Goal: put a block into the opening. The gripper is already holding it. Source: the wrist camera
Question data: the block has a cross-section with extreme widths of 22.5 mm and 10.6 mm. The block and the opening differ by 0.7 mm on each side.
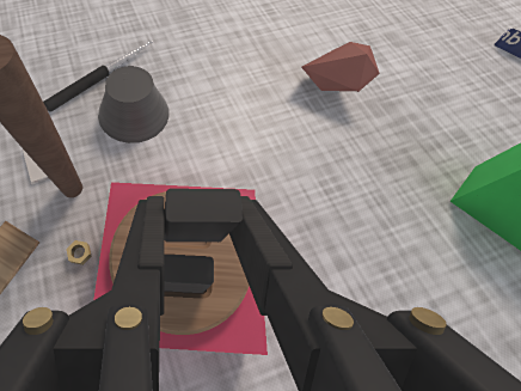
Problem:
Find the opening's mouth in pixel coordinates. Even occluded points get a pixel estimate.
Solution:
(182, 231)

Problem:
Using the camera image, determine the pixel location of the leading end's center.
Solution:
(192, 228)

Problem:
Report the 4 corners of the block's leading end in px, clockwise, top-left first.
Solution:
(163, 215), (220, 215), (222, 242), (163, 242)

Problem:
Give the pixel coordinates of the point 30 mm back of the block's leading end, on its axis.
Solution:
(204, 205)

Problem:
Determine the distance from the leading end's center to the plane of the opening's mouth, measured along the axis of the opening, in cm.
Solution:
3.04 cm

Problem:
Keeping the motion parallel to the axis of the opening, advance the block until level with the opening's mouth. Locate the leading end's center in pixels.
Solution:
(187, 247)

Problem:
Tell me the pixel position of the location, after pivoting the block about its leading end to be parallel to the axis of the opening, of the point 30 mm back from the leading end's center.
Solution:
(201, 198)

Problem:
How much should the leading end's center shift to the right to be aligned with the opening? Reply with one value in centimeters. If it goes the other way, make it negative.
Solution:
-0.40

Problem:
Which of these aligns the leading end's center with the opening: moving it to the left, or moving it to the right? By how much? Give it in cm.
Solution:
Left, 0.40 cm

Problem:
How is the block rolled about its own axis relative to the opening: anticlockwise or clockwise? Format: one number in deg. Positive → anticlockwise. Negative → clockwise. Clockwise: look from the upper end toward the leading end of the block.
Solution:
3

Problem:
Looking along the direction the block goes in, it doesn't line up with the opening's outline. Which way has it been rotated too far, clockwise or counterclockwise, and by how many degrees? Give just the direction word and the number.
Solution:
counterclockwise 3

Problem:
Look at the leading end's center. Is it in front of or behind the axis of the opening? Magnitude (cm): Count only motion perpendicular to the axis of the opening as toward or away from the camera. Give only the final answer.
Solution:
In front, 0.72 cm

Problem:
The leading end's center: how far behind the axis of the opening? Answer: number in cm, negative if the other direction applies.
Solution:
-0.72

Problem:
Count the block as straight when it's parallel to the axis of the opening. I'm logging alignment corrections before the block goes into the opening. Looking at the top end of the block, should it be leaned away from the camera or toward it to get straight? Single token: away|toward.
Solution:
away
